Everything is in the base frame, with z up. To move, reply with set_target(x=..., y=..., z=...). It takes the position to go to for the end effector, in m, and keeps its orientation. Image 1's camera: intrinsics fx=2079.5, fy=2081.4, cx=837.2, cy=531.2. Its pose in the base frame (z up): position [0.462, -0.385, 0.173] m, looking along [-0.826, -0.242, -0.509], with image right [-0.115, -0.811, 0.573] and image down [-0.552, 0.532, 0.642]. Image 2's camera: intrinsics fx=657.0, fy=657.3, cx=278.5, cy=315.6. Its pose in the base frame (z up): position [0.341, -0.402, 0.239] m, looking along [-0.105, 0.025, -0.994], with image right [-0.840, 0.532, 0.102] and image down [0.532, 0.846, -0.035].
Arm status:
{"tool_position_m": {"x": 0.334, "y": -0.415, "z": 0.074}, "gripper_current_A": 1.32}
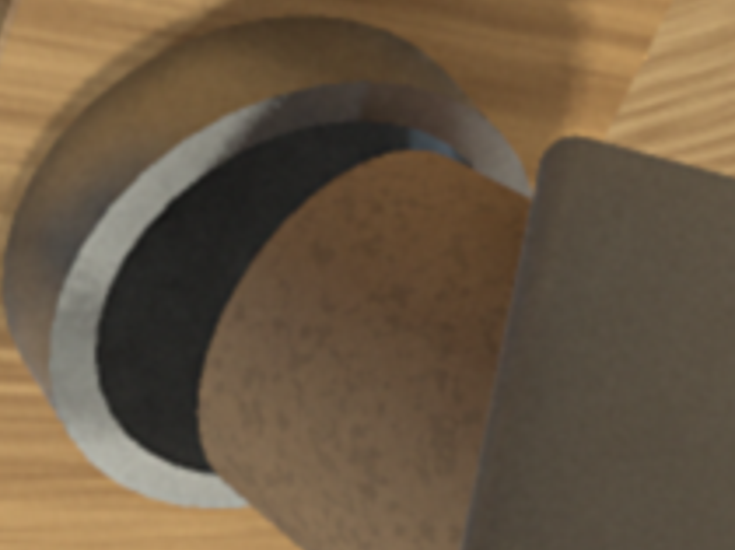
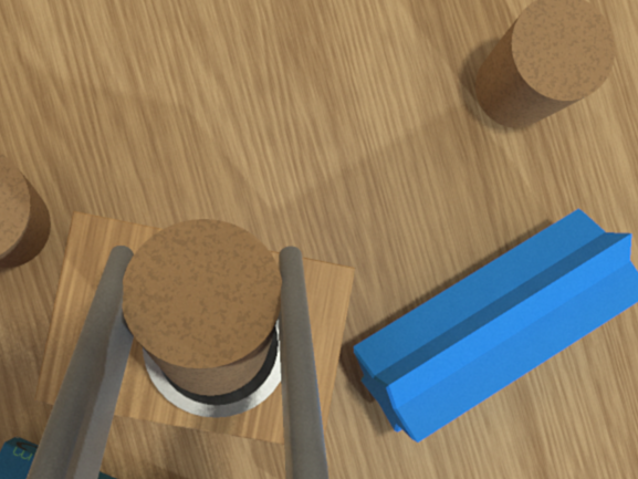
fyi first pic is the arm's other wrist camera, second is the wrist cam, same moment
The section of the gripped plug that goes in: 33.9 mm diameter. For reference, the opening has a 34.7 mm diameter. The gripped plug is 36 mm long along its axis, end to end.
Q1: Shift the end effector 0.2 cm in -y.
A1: set_target(x=0.334, y=-0.417, z=0.074)

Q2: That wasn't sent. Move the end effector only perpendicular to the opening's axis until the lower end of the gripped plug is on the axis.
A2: set_target(x=0.333, y=-0.413, z=0.074)
